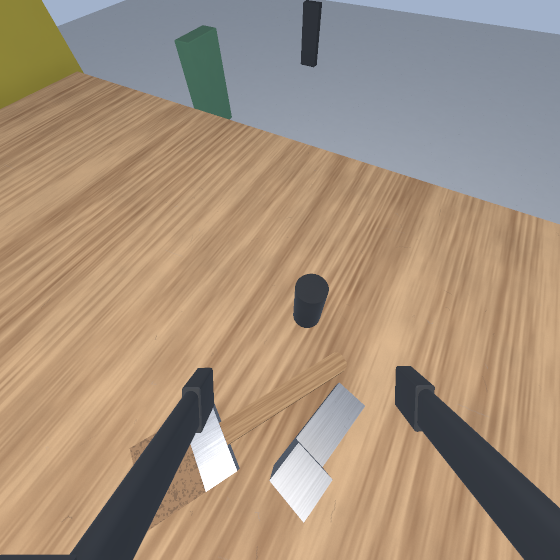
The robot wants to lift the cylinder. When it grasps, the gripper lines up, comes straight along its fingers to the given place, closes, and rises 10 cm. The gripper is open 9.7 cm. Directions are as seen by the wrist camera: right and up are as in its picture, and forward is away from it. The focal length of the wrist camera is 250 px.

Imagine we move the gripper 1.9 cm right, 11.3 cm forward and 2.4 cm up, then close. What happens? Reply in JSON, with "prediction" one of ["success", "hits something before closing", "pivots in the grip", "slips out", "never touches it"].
{"prediction": "success"}

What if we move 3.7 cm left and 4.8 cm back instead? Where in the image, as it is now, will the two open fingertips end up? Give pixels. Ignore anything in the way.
[69, 446] and [349, 444]

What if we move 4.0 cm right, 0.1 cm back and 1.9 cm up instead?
[287, 351] and [471, 349]

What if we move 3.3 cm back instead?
[192, 421] and [432, 420]

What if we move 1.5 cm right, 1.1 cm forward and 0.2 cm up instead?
[245, 375] and [412, 374]

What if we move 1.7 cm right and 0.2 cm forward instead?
[245, 385] and [424, 384]

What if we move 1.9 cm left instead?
[178, 387] and [359, 385]
